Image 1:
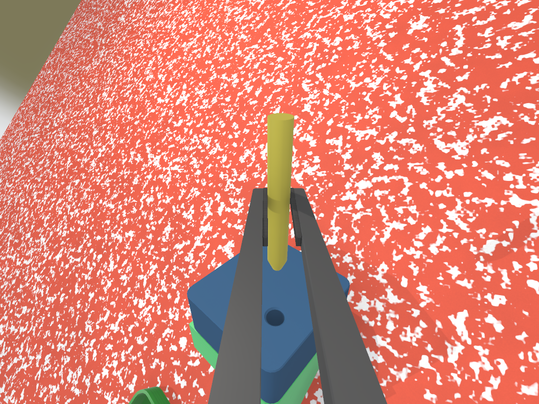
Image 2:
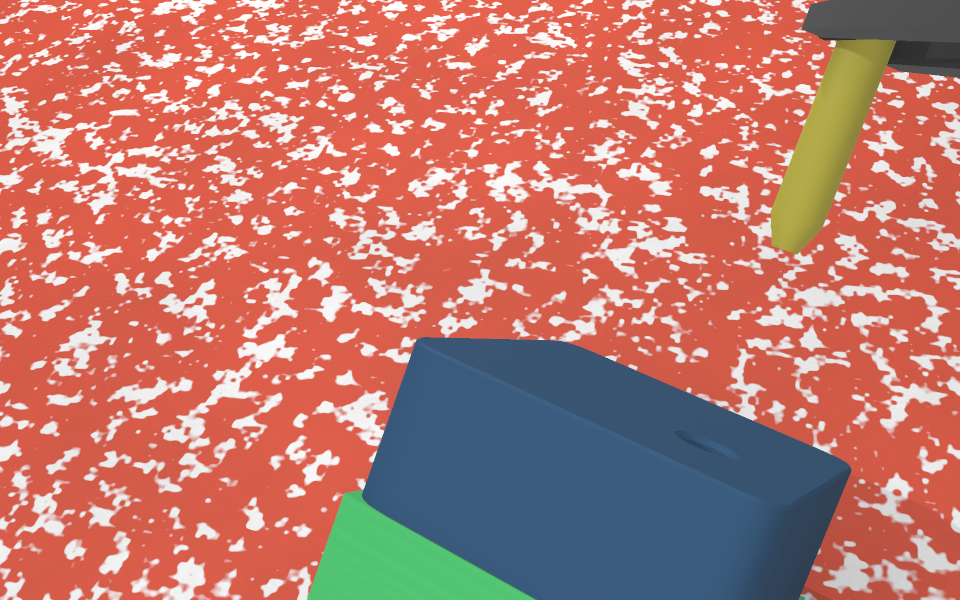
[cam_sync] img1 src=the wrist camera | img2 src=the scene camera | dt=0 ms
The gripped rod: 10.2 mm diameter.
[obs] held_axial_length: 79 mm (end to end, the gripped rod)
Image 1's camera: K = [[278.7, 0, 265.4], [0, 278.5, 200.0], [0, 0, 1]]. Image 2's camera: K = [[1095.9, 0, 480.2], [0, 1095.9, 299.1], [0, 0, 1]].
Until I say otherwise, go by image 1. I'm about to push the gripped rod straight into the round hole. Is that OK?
Yes. It's lined up and straight, so slide it straight in.
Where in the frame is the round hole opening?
(275, 316)
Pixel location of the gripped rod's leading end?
(277, 267)
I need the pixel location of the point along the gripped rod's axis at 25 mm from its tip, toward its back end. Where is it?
(277, 229)
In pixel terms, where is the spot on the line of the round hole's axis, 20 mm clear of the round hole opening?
(275, 294)
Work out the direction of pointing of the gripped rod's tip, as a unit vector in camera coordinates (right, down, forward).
[0.00, 0.85, 0.53]
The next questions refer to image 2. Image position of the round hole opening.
(706, 444)
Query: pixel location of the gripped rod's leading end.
(784, 250)
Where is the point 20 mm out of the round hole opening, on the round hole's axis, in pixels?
(743, 351)
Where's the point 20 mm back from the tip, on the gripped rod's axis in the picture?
(822, 152)
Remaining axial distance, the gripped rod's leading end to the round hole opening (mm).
41.5 mm
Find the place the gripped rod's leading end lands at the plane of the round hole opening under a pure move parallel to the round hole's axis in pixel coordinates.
(707, 445)
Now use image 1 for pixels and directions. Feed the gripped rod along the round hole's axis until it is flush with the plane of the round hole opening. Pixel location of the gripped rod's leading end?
(275, 316)
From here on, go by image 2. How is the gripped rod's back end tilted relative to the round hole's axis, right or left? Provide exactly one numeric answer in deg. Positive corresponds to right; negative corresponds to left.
0
